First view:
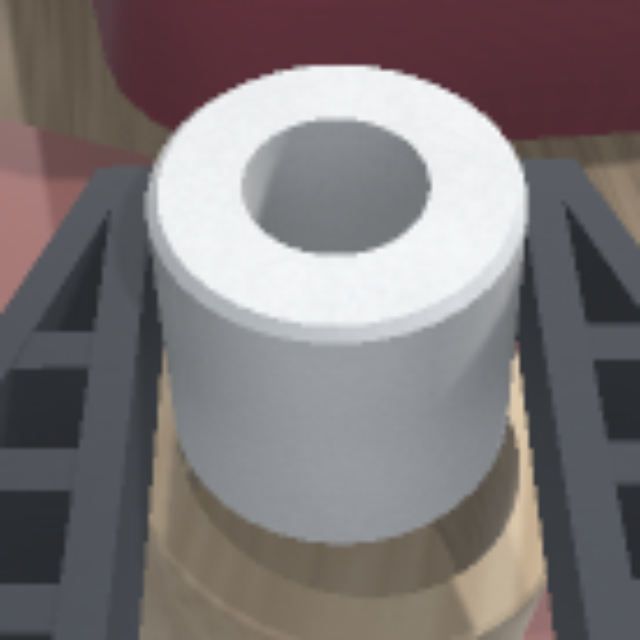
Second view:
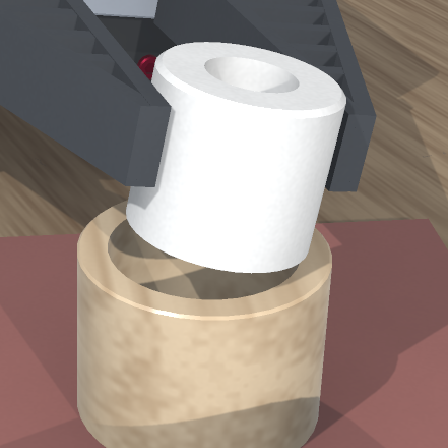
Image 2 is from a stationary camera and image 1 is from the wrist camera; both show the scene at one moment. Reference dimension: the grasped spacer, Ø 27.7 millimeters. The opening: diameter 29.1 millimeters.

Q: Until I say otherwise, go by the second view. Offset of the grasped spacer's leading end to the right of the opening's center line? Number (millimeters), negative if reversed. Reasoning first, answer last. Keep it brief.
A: Leading end at (217, 227), opening at (203, 248)
Gap along the axis ≈ 4.0 mm
Pushed straight in, it lands at (216, 250)
Its miss has a component of 12.4 px right
Scale that way ≈ 6.68 px/mm
Offset = 12.4 / 6.68 = 1.9 mm
Answer: 1.9
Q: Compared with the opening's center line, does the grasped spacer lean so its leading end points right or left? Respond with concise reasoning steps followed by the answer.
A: Leading end at (217, 227)
20 mm back along its center line: (245, 103)
If it were straight, that would be at (223, 105)
The difference has a component of 21.9 px right
At about 7.03 px/mm, that's 21.9 / 7.03 = 3.1 mm
Its back end leans asin(3.1 / 20) = 9° that way, so its leading end points left
Answer: Left
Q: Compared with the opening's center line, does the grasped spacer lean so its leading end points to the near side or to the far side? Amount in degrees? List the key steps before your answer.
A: Leading end at (217, 227)
20 mm back along its center line: (245, 103)
If it were straight, that would be at (223, 105)
The difference has a component of 4.6 px to the far side
At about 2.91 px/mm, that's 4.6 / 2.91 = 1.6 mm
Its back end leans asin(1.6 / 20) = 5° that way, so its leading end points to the near side
Answer: Near side, 5 degrees
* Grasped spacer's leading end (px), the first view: (340, 393)
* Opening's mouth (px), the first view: (350, 437)
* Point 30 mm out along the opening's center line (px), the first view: (419, 184)
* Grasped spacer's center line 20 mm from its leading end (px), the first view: (336, 227)
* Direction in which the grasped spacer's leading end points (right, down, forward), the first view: [0.04, 0.76, 0.65]
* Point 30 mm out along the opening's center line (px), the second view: (212, 64)
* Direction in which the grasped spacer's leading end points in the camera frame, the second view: [-0.16, 0.91, 0.39]
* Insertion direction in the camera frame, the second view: [0.01, 0.89, 0.45]
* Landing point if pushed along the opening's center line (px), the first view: (332, 423)
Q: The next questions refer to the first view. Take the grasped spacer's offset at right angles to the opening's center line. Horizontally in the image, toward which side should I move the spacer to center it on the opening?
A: The right.
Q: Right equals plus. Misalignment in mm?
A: -1.7 mm
